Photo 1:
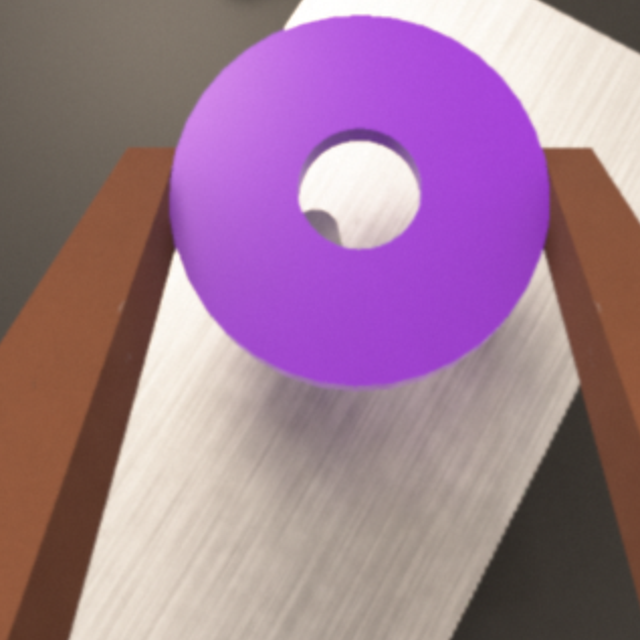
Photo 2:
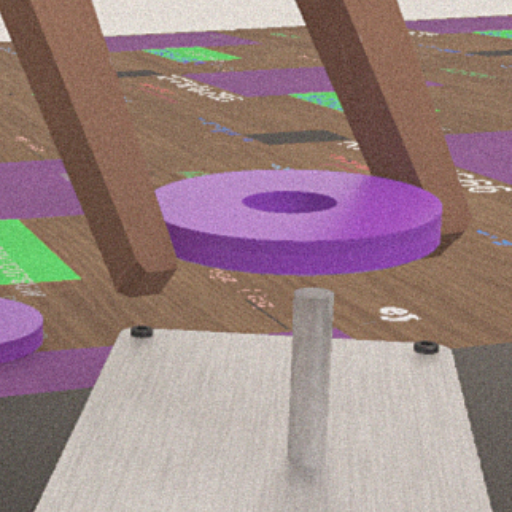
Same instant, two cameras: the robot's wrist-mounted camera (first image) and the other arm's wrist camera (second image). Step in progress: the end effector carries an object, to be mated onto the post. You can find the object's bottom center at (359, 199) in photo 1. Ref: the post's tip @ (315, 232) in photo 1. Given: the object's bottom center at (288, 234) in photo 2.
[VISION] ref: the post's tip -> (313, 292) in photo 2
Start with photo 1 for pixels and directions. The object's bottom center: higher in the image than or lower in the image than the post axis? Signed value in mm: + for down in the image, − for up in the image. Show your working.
Bottom at (359, 199), post at (315, 232)
Gap along the axis ≈ 11.9 mm
Pushed straight on, it lands at (361, 218)
Its miss has a component of 13.3 px up in the image
Scale that way ≈ 6.94 px/mm
Offset = 13.3 / 6.94 = 1.9 mm
=> -1.9

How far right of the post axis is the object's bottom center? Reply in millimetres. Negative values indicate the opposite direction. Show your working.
Bottom at (359, 199), post at (315, 232)
Gap along the axis ≈ 11.9 mm
Pushed straight on, it lands at (361, 218)
Its miss has a component of 46.3 px right
Scale that way ≈ 6.96 px/mm
Offset = 46.3 / 6.96 = 6.7 mm
=> 6.7

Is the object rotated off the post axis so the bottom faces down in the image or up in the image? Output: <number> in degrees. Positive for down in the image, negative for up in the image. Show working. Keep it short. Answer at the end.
Bottom at (359, 199)
10 mm back along its center line: (359, 178)
If it were straight, that would be at (357, 180)
The difference has a component of 2.3 px up in the image
At about 7.74 px/mm, that's 2.3 / 7.74 = 0.3 mm
Its back end leans asin(0.3 / 10) = 2° that way, so its bottom points down in the image
=> 2

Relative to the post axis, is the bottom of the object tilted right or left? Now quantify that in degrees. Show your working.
Bottom at (359, 199)
10 mm back along its center line: (359, 178)
If it were straight, that would be at (357, 180)
The difference has a component of 1.9 px right
At about 7.89 px/mm, that's 1.9 / 7.89 = 0.2 mm
Its back end leans asin(0.2 / 10) = 1° that way, so its bottom points left
=> Left, 1°
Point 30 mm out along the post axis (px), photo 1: (300, 179)
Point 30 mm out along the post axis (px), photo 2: (321, 127)
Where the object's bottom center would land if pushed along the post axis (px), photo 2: (285, 299)
